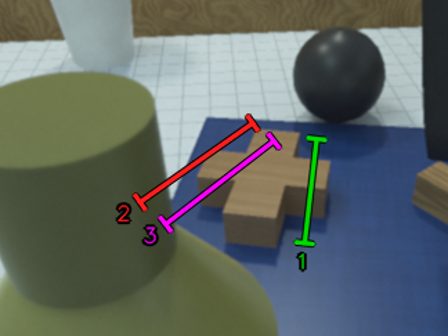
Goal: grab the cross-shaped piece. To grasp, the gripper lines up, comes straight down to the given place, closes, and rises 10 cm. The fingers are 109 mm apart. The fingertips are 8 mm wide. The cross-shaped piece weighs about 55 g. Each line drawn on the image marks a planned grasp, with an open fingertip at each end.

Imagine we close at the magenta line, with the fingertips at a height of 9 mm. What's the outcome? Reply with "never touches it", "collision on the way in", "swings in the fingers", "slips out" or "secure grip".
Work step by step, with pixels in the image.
Open fingertips: [165, 224] and [273, 141]
Way in: clear.
The fingers overlap it by 13 mm from their tips.
Width at the pads: 70 mm
Once gripped, the pads press on it about 15° from head-on.
Weight: about 55 g
Center of mass: [265, 183], 27 mm horizontally from the middle of where it's gripped
The pads can hold that.
Answer: secure grip
